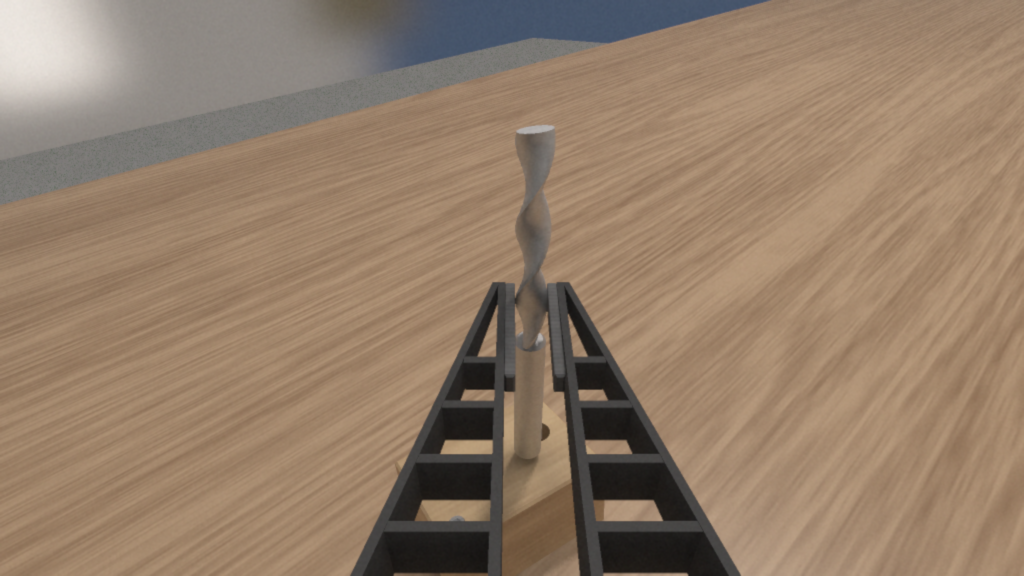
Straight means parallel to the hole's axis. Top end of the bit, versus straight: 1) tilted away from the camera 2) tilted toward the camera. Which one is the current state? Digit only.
2

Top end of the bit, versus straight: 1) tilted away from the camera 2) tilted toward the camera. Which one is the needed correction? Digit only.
1

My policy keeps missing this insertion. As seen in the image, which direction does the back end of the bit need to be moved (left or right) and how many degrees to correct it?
Left, 4 degrees

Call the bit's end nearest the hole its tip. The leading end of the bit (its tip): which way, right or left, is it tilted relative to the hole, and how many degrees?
Left, 4°

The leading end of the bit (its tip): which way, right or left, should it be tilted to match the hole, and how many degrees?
Right, 4°

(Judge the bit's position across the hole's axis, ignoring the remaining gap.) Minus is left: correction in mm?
3 mm

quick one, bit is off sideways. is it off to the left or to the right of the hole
to the left

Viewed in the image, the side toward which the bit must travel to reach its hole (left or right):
Right

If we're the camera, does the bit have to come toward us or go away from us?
away from us

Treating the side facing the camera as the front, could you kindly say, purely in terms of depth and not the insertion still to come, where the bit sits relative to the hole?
In front of it

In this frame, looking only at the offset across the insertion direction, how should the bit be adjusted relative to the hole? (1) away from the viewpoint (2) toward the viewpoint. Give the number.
1
